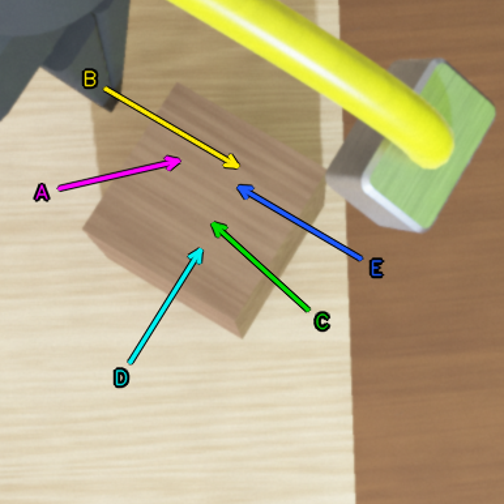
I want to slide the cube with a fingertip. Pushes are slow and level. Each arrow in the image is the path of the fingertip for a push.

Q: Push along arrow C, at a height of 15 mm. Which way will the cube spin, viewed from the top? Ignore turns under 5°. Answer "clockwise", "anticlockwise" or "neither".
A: neither
